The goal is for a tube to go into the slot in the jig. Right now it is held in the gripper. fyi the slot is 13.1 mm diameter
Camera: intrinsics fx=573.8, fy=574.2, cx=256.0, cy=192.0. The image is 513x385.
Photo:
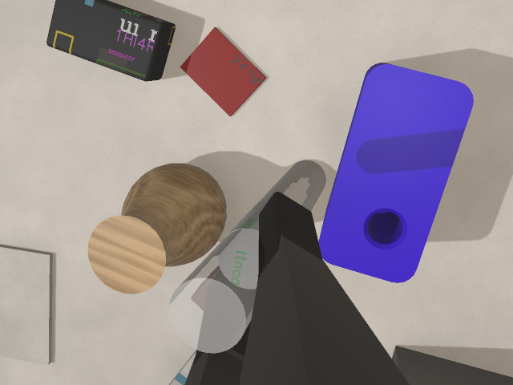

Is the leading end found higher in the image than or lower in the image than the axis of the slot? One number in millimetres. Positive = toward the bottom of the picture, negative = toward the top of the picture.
-24
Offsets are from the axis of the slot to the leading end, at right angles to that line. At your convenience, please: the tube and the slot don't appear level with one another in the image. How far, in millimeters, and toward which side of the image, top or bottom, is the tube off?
Toward the top, 24 mm
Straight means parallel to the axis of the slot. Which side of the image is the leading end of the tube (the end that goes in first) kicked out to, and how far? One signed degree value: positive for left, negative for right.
-3°
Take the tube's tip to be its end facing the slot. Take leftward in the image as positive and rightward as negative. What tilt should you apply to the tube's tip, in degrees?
3°
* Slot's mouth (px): (385, 228)
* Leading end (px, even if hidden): (307, 178)
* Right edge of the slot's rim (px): (403, 229)
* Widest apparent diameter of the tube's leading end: 35 px
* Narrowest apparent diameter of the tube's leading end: 33 px
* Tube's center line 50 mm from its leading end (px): (276, 220)
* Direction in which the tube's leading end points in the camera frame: [0.23, -0.23, 0.95]
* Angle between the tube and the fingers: 14°
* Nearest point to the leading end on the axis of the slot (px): (388, 254)
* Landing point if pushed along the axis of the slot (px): (314, 162)
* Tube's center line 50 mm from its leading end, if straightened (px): (288, 220)
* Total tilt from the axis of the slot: 3°
